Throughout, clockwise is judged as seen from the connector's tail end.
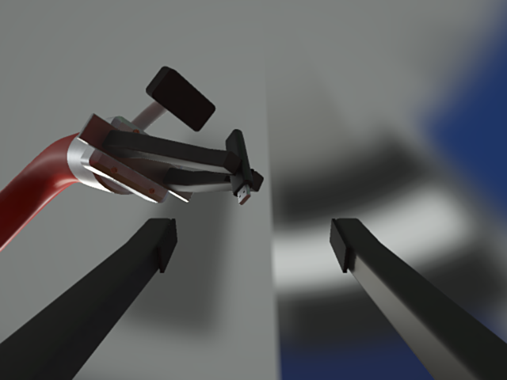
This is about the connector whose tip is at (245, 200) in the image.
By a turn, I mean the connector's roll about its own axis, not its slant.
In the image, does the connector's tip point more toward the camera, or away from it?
toward
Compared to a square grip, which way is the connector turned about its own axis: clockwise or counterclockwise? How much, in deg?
16° clockwise
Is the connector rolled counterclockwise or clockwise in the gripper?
clockwise
